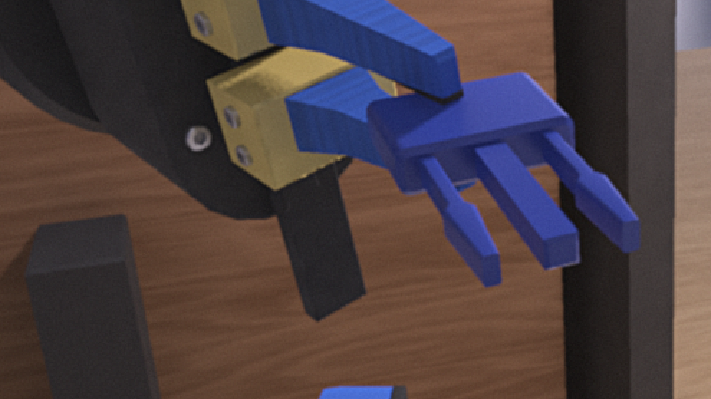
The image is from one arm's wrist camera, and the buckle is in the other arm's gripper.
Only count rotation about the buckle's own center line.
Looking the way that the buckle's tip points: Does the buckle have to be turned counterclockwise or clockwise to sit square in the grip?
clockwise

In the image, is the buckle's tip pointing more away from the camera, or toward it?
toward

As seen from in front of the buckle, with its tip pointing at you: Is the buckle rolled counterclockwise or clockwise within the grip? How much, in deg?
clockwise, 4°

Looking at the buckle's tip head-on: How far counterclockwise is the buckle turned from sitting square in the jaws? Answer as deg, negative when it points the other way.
-4
